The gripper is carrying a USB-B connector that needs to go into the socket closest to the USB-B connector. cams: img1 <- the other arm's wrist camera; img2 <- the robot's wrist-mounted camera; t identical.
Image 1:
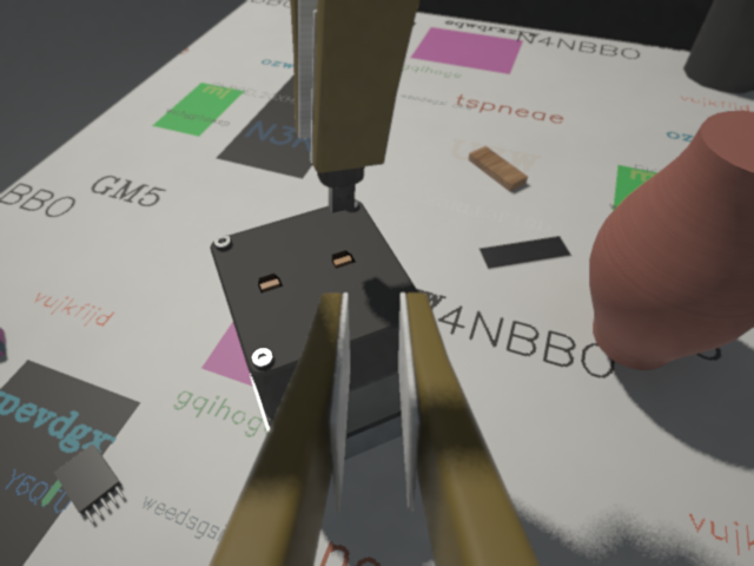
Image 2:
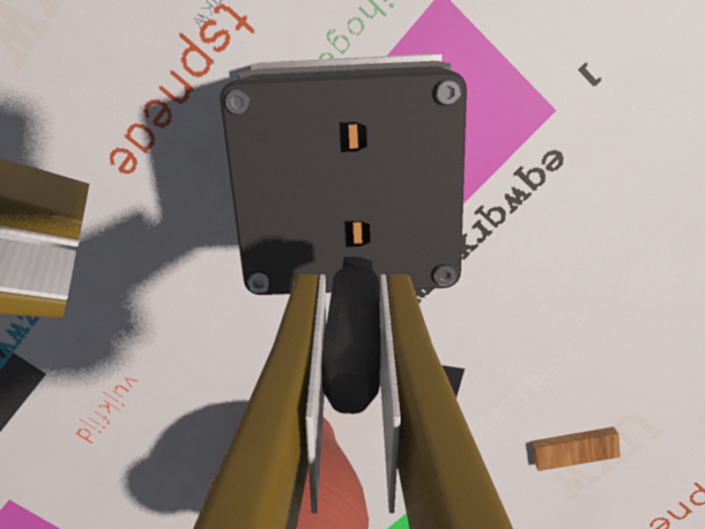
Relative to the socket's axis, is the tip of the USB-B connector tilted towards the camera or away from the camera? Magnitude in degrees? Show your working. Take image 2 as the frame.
Tip at (358, 270)
30 mm back along its center line: (353, 335)
If it were straight, that would be at (358, 325)
The difference has a component of 9.6 px away from the camera
At about 4.25 px/mm, that's 9.6 / 4.25 = 2.3 mm
Its tail end leans asin(2.3 / 30) = 4° that way, so its tip points towards the camera
Final answer: Towards, 4°

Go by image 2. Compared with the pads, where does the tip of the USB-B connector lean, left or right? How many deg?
Right, 2°

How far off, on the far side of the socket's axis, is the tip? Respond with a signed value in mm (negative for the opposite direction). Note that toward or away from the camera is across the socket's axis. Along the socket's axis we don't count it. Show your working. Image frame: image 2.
Image 2: tip at (358, 270), socket at (357, 233)
Image 1: tip at (339, 204), socket at (342, 258)
Let g be the gap along the axis, d the offset away from image 2's camera, and s the offset to the right in image 2
s ≈ 0.0 mm
In image 2 it looks 9.4 mm out along the axis: 0.32 g + 0.95 d = 9.4
In image 1 it looks 18.5 mm out along the axis: 0.68 g + 0.2 d + 0.71 s = 18.5
Solving: g = 27.0 mm, d = 0.8 mm
Final answer: 0.8

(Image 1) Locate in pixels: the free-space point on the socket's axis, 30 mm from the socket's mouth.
(337, 198)

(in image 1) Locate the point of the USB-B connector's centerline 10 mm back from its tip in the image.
(340, 181)

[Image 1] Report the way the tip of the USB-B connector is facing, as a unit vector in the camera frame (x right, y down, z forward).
[-0.07, 0.63, 0.77]

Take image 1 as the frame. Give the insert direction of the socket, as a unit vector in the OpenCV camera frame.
[0.01, 0.64, 0.77]

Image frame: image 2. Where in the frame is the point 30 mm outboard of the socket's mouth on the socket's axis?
(357, 272)

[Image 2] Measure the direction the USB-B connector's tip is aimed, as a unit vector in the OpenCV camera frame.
[0.04, -0.44, 0.90]

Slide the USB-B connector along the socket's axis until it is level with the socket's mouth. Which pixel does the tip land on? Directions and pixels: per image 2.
(357, 236)

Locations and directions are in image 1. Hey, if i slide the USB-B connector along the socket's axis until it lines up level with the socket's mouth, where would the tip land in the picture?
(344, 258)
